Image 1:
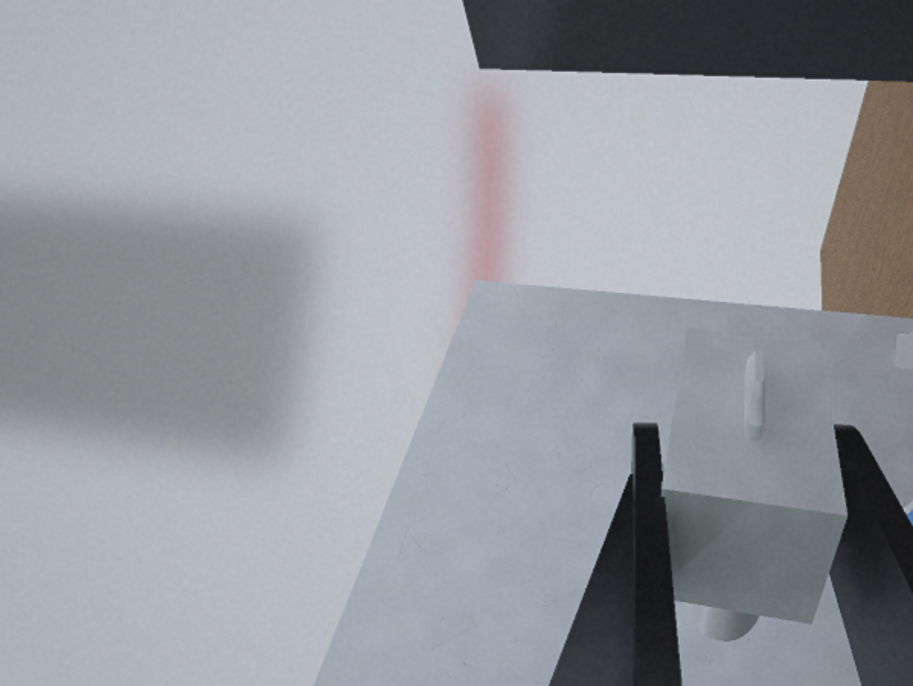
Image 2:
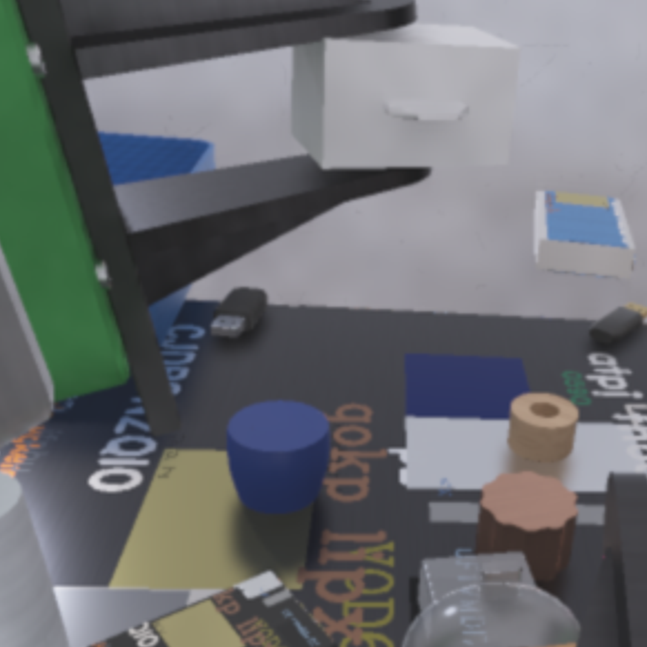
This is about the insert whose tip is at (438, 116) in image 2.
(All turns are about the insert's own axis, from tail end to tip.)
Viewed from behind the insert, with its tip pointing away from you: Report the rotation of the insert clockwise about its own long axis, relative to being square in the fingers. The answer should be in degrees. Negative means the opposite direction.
-10.2
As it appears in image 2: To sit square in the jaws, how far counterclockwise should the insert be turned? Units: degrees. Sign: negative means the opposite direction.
10.2
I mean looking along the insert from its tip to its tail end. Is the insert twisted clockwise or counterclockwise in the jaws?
Clockwise
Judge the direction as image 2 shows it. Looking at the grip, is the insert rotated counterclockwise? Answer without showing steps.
No
